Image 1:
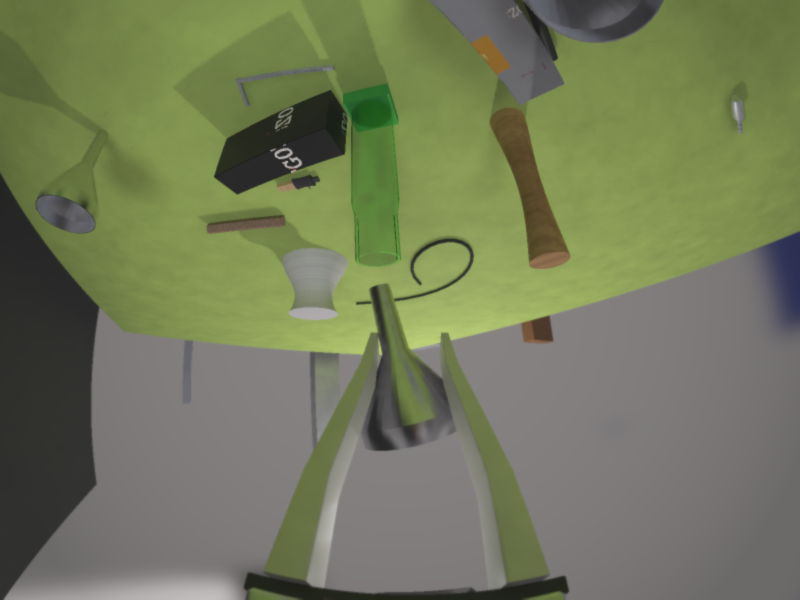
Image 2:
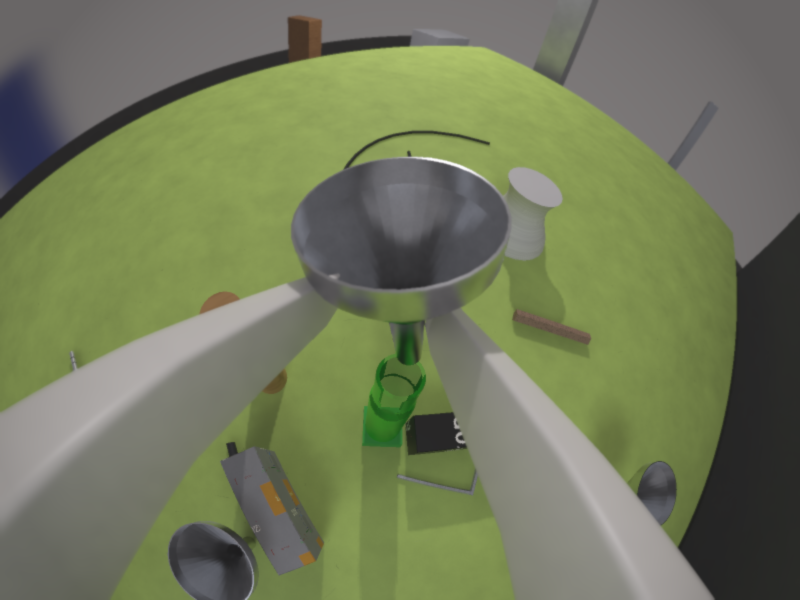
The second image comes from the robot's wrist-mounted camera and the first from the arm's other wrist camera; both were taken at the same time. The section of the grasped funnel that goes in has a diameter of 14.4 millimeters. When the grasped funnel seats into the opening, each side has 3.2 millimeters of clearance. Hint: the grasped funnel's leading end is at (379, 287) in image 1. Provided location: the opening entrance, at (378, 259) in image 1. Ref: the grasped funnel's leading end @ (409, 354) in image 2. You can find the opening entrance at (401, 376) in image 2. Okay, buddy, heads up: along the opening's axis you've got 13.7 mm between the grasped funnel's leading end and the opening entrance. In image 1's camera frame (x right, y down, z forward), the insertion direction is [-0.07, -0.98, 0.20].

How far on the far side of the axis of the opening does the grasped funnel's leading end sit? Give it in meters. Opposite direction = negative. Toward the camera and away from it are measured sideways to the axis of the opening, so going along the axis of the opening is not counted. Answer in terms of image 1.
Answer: 0.006
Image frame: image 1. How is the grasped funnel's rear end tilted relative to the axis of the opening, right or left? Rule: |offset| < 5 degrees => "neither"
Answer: right
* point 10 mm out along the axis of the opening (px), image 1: (379, 277)
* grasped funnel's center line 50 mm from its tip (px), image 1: (402, 378)
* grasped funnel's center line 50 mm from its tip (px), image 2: (404, 281)
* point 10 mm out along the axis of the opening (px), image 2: (404, 368)
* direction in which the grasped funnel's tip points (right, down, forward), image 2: [0.05, 0.61, 0.79]
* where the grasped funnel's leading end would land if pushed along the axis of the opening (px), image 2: (404, 366)
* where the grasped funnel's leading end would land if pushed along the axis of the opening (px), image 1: (377, 263)
